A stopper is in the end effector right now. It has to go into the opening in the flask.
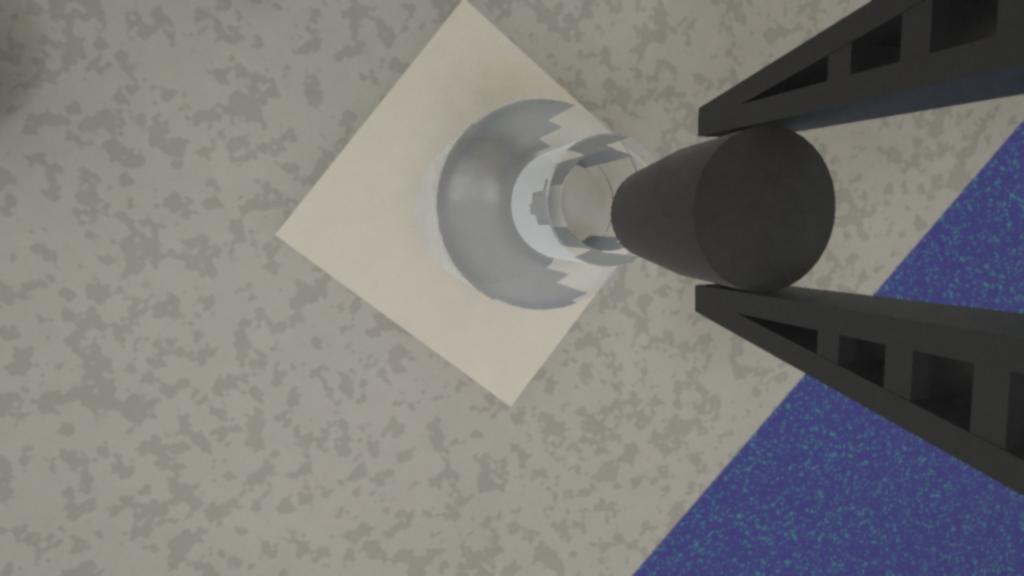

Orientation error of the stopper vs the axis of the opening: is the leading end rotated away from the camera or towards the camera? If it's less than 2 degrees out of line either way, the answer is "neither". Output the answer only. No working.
Towards
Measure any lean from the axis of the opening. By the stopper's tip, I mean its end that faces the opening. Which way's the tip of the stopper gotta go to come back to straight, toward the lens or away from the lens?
Away
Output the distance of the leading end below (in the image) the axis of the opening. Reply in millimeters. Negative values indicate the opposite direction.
+2.5
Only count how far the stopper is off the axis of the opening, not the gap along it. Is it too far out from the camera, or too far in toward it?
Too far in toward the camera, 0.9 mm.
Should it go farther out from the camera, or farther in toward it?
Farther out from the camera, 0.9 mm.
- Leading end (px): (652, 213)
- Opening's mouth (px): (609, 200)
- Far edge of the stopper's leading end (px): (692, 211)
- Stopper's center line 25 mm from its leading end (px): (754, 210)
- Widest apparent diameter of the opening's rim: 102 px
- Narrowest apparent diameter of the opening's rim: 94 px
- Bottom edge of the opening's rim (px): (611, 250)
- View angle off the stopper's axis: 28 degrees
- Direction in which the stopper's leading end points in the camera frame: [-0.26, -0.10, 0.96]
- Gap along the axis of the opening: 19.6 mm
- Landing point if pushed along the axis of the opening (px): (605, 214)
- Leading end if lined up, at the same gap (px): (657, 196)
